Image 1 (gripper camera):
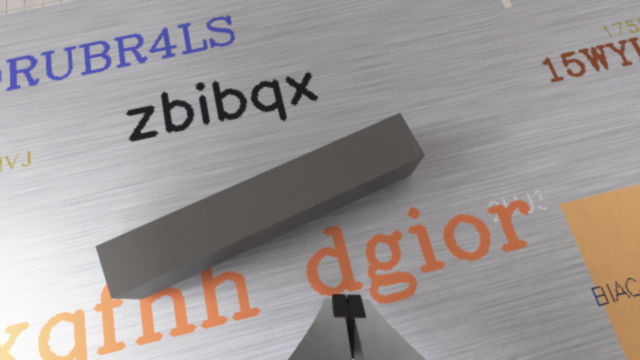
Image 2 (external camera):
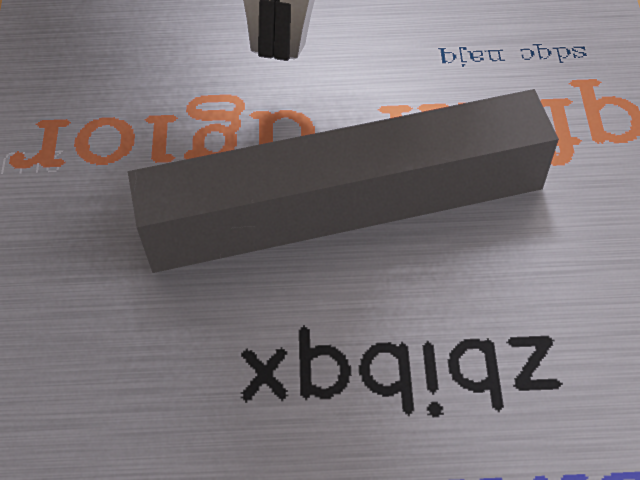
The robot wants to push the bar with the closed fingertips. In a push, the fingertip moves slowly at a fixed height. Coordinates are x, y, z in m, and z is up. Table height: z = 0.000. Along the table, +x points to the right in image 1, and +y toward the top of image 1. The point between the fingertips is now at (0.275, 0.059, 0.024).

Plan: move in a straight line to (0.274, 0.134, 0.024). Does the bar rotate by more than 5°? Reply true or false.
true
